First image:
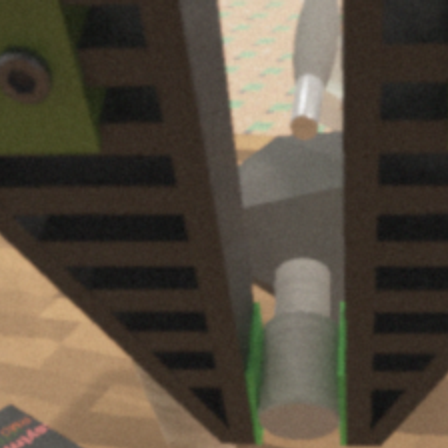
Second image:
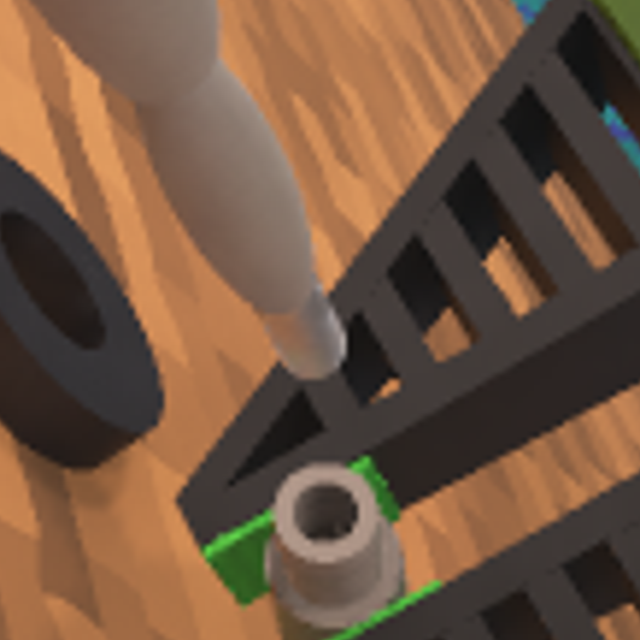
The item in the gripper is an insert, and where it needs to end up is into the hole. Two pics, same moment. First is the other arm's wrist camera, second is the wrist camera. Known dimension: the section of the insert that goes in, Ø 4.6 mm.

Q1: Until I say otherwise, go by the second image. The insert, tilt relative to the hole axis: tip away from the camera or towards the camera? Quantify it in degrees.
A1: towards, 1°

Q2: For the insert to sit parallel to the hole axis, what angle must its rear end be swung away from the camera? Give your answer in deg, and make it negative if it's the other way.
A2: -1

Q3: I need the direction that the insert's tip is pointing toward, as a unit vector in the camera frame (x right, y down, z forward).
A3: [0.33, 0.52, 0.79]

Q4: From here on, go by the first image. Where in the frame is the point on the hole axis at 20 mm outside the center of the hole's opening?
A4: (305, 169)

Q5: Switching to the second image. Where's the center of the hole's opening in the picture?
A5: (325, 512)

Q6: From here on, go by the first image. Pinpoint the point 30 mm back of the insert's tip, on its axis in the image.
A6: (319, 15)

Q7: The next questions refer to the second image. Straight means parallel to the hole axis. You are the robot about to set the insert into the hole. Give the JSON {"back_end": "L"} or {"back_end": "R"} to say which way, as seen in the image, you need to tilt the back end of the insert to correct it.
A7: {"back_end": "R"}

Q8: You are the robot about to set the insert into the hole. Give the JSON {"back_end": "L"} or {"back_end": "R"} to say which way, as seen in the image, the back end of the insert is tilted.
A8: {"back_end": "L"}

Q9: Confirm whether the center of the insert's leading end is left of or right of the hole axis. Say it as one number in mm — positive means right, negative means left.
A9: 1

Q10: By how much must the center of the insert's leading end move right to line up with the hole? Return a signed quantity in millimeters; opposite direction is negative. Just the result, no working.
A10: -1

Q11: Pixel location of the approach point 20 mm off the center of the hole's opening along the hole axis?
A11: (305, 399)

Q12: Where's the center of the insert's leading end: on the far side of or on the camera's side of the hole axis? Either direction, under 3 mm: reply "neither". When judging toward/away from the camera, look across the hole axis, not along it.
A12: neither

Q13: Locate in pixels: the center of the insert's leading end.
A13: (314, 349)

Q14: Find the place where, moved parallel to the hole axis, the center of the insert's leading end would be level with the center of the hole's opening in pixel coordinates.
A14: (340, 509)

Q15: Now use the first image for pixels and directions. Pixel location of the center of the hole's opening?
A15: (303, 276)

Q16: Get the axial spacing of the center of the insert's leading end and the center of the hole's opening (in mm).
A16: 27 mm

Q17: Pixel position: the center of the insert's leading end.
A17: (303, 127)

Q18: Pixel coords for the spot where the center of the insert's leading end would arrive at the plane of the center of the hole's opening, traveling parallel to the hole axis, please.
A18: (300, 271)
